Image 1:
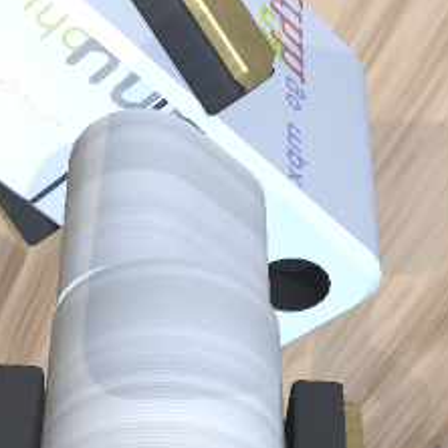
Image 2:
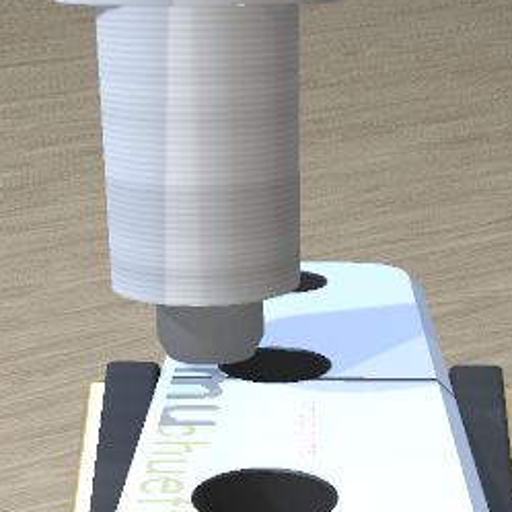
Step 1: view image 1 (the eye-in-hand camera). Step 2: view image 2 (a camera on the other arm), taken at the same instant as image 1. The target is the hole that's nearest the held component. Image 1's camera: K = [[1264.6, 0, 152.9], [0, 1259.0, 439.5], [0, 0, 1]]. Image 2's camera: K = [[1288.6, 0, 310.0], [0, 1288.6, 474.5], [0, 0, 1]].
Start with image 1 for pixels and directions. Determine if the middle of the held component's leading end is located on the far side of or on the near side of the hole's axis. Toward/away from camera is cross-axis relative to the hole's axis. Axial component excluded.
near side
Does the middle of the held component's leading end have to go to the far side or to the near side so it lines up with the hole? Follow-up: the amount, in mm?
5 mm to the far side
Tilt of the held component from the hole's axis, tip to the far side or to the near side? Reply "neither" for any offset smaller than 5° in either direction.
neither
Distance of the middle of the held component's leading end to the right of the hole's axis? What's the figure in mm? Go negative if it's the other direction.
4
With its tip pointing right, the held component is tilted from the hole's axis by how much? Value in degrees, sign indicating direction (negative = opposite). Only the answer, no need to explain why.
-1.5
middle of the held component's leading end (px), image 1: [169, 141]
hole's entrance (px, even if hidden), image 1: [135, 160]
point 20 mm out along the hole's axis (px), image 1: [125, 273]
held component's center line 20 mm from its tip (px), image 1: [167, 256]
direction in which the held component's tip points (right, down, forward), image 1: [0.02, -0.81, 0.59]
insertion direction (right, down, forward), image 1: [0.05, -0.80, 0.59]
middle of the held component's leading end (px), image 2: [211, 352]
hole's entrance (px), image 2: [275, 364]
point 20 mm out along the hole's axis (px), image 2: [275, 157]
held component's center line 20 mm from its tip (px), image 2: [204, 142]
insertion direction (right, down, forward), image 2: [-0.01, 0.92, 0.40]
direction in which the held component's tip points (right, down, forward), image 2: [0.00, 0.93, 0.38]
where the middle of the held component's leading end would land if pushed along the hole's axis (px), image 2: [211, 363]
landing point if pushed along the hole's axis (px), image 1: [170, 135]
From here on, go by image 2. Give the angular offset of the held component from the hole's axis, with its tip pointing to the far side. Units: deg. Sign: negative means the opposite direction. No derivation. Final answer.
-1.4
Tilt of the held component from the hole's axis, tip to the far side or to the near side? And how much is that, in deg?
1.4° to the near side
